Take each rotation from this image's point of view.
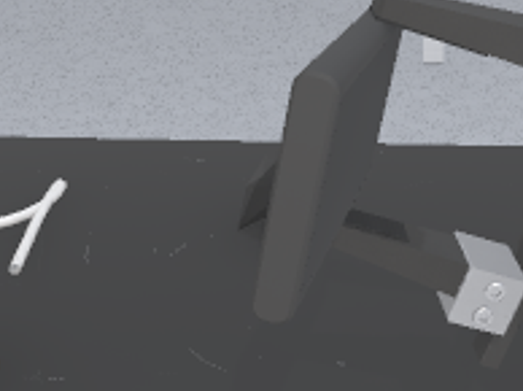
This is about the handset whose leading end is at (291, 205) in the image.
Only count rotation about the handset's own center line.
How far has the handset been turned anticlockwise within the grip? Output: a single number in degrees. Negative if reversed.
9

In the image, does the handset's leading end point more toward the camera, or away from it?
toward
